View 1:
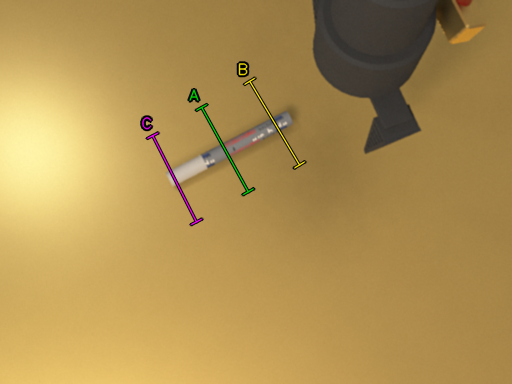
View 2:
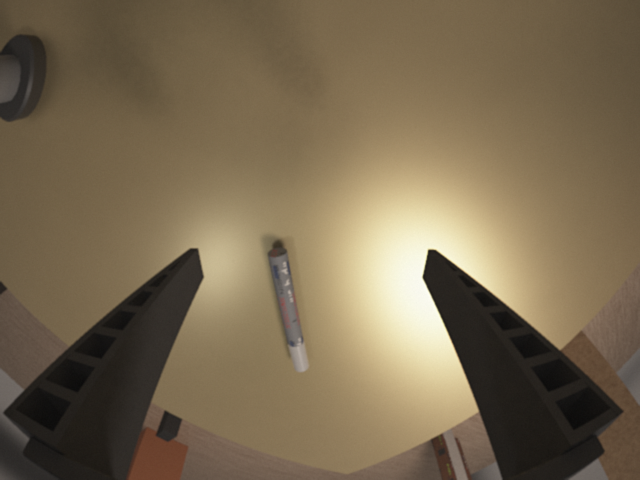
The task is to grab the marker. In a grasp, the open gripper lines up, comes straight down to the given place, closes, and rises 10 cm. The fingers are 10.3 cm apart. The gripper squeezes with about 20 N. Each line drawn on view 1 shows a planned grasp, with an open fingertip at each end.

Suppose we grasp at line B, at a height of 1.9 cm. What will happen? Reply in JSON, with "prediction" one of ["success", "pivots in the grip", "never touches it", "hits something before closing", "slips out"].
{"prediction": "never touches it"}

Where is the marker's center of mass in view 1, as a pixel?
(229, 148)
